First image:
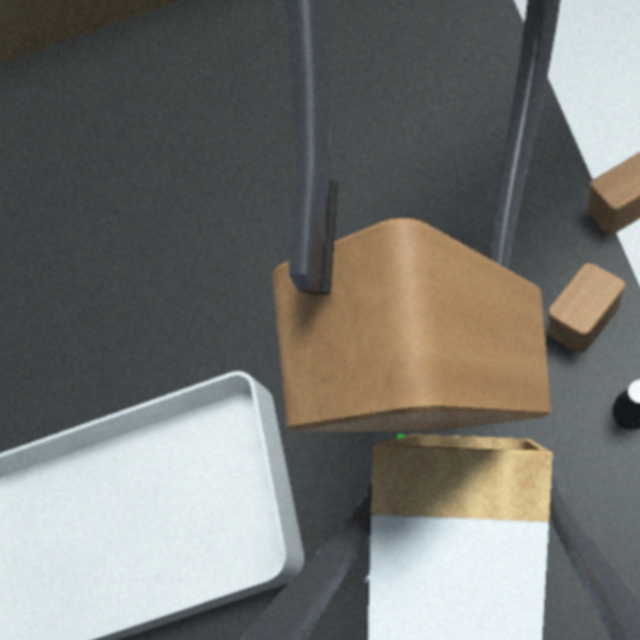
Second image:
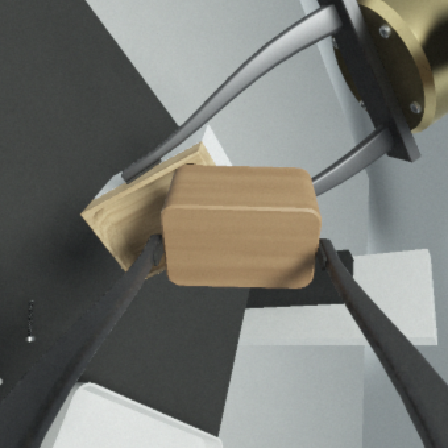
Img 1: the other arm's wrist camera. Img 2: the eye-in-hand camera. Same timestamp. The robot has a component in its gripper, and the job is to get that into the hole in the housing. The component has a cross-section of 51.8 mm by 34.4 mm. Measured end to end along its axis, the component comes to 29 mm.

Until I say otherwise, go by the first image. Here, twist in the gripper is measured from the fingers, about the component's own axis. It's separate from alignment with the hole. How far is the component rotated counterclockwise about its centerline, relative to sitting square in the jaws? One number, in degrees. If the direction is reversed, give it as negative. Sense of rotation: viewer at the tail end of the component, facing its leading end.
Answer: 0
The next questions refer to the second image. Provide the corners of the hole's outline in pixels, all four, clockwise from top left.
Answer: [86, 216], [196, 157], [240, 230], [136, 280]
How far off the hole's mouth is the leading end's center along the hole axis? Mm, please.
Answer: 5.3 mm
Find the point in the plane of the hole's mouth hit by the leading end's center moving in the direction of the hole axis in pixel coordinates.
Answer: [241, 199]
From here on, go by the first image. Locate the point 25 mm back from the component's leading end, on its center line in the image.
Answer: [423, 302]
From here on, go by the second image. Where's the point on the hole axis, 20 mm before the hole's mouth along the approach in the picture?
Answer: [154, 246]
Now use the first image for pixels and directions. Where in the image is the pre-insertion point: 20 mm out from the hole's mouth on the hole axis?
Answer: [470, 367]
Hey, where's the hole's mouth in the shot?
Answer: [467, 441]
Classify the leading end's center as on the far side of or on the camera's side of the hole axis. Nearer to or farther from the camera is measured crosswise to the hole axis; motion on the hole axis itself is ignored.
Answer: camera's side
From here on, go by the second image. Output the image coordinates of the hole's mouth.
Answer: [164, 223]
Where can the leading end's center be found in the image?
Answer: [241, 204]
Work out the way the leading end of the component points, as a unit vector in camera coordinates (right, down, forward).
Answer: [0.00, -0.57, 0.82]
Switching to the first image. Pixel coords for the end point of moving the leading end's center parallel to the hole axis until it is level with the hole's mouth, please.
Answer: [433, 448]
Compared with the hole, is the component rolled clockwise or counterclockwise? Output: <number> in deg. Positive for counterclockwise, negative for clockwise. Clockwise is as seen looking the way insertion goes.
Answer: -30
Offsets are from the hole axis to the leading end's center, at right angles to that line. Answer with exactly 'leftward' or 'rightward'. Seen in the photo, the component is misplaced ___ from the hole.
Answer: leftward
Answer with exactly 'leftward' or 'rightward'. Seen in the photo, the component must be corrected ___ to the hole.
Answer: rightward
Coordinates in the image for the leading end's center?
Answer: [434, 423]
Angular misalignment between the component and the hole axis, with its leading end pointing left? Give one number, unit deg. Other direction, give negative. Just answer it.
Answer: -7
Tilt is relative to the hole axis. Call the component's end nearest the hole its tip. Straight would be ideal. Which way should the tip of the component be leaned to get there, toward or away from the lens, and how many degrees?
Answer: Away from the lens, 5°
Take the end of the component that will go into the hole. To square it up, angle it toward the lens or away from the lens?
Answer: Away from the lens
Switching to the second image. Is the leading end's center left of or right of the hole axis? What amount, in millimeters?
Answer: right, 28.7 mm
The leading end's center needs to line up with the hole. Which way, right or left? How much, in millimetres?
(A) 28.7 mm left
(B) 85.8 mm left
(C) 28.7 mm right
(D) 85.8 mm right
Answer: A
